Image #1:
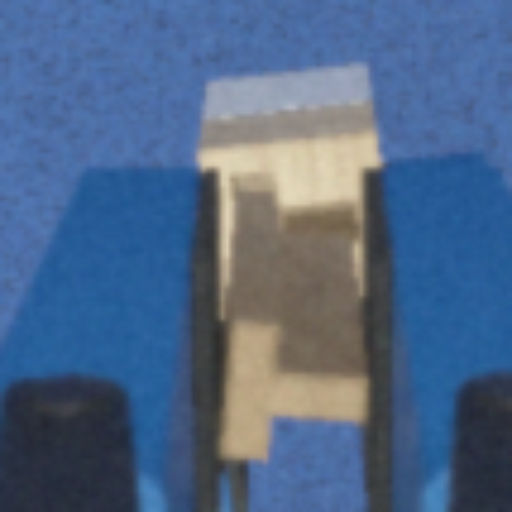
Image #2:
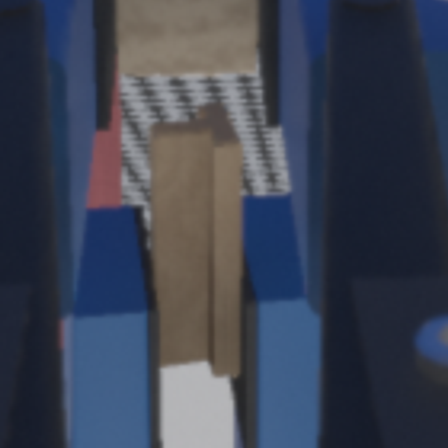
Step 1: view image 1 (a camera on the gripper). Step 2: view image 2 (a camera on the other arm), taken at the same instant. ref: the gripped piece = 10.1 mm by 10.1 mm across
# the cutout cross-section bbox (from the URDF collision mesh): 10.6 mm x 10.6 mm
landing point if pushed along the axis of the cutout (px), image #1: (289, 211)
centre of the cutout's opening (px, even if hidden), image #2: (187, 43)
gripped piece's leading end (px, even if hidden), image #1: (289, 250)
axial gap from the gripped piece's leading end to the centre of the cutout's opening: 1.20 cm
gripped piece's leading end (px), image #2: (192, 124)
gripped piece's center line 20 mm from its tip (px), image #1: (293, 329)
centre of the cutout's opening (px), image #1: (297, 227)

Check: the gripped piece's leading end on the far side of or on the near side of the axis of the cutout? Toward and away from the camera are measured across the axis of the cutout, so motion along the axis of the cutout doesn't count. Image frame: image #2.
far side
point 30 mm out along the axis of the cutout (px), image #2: (190, 256)
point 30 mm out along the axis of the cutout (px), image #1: (299, 337)
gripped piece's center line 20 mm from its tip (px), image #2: (192, 263)

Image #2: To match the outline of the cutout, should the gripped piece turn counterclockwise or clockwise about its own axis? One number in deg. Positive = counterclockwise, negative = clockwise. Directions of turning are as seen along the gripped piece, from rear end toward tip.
12
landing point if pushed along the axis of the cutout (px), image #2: (191, 36)
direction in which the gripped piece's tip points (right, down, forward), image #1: [-0.03, -0.25, 0.97]

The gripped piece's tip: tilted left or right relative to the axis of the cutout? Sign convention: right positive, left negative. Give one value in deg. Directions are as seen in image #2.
1
